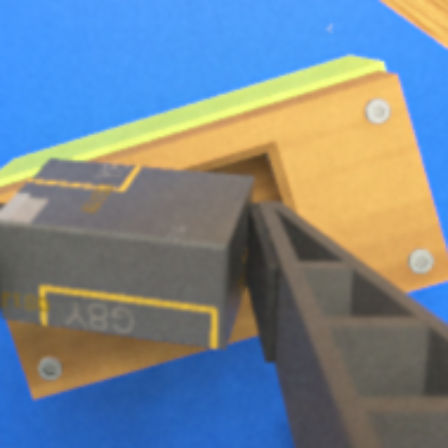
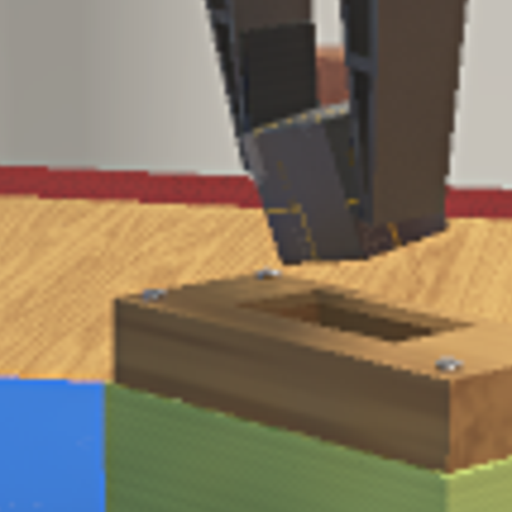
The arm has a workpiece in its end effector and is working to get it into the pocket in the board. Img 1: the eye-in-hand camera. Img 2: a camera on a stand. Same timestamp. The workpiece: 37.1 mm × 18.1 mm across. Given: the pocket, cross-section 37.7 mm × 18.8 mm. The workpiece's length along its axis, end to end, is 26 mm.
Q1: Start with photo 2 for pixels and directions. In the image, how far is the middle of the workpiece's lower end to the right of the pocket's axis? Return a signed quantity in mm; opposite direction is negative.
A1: 1.5

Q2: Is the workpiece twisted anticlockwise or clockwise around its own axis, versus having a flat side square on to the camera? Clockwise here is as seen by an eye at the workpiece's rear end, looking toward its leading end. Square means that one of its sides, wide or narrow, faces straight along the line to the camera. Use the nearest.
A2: anticlockwise

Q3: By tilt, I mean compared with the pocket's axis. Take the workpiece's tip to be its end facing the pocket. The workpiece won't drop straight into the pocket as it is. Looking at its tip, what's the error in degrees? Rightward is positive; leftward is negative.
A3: +18.3°

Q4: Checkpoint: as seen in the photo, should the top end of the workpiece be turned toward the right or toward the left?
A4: right

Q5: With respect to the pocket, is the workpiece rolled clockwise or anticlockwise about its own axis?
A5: clockwise

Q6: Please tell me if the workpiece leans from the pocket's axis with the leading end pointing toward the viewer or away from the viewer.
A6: toward

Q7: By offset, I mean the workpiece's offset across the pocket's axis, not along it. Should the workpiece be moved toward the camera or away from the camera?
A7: toward the camera

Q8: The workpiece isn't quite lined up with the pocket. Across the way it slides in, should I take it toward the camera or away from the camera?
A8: toward
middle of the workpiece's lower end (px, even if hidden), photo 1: [151, 212]
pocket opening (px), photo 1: [188, 227]
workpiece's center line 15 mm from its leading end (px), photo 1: [127, 251]
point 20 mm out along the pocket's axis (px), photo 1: [188, 254]
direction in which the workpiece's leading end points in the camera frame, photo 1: [0.25, -0.35, 0.90]
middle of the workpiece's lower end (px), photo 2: [363, 248]
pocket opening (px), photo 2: [354, 315]
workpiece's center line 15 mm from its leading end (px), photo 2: [339, 171]
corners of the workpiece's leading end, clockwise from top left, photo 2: [284, 265], [361, 237], [446, 231], [366, 260]
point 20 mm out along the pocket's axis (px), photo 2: [356, 207]
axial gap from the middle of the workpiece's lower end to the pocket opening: 10.9 mm
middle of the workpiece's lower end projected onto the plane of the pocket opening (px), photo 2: [362, 305]
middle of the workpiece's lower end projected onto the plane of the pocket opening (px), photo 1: [153, 200]

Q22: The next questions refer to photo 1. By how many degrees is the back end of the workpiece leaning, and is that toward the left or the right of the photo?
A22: 12.5°, toward the left.

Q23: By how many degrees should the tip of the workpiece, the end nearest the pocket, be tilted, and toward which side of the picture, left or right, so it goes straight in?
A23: 12.5° to the left
